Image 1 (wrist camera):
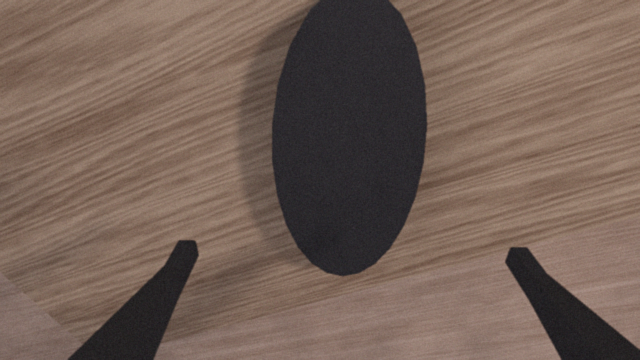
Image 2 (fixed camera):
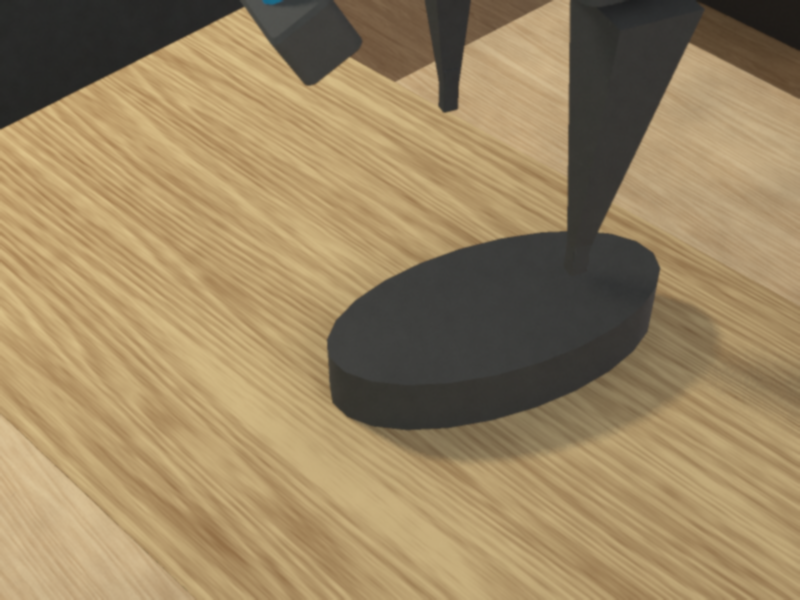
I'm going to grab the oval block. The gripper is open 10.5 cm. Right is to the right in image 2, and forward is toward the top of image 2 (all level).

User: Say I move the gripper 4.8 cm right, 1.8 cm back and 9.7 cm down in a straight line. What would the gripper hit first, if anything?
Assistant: The oval block
